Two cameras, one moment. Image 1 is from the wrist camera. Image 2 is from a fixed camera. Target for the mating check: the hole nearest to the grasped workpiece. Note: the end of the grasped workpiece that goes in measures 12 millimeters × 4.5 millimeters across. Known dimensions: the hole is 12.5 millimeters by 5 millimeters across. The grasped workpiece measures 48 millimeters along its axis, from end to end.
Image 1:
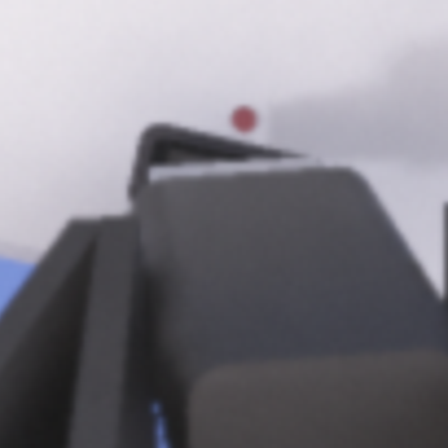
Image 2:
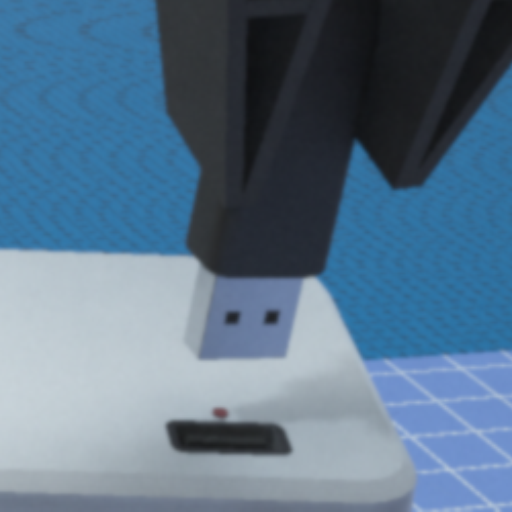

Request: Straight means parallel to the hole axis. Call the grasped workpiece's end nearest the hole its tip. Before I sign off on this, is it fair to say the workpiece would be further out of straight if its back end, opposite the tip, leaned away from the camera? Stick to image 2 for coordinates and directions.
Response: Yes
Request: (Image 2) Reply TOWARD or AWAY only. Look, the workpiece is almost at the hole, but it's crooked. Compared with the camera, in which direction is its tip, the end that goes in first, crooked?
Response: TOWARD
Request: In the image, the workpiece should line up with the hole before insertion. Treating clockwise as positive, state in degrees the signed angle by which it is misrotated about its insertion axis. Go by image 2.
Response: -16°
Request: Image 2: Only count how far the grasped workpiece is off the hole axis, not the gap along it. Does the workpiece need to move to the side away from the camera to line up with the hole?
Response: No
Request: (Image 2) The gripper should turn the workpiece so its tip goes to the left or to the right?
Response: So the tip goes to the right.
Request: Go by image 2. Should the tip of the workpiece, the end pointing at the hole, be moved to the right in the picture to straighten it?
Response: Yes
